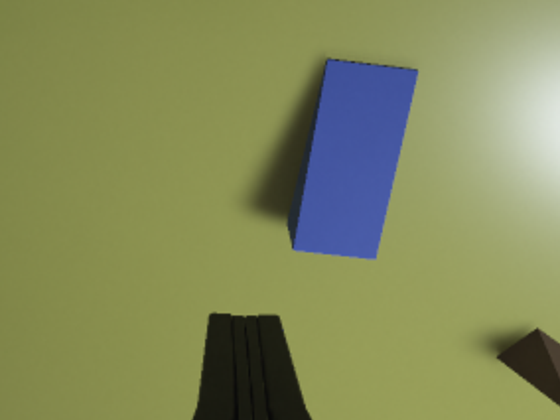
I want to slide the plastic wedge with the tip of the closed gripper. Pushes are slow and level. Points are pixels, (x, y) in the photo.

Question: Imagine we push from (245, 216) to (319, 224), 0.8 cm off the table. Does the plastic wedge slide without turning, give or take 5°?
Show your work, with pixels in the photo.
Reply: In the photo, it goes mostly right.
The center of mass is at (344, 182).
The push's line passes below the center of mass.
Pushing right, below the center of mass, turns it counterclockwise.
Answer: No
